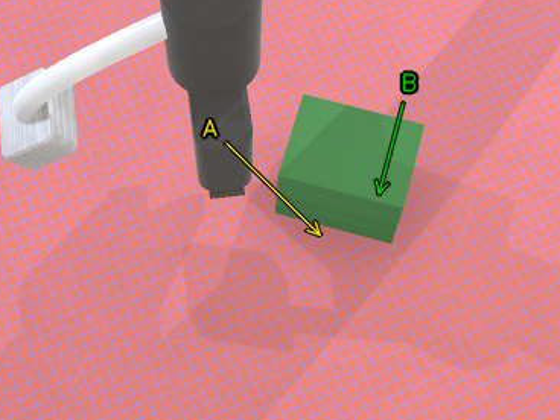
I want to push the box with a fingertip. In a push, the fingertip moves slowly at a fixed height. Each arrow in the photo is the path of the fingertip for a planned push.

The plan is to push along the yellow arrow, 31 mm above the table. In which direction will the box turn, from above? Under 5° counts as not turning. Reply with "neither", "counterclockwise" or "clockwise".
counterclockwise
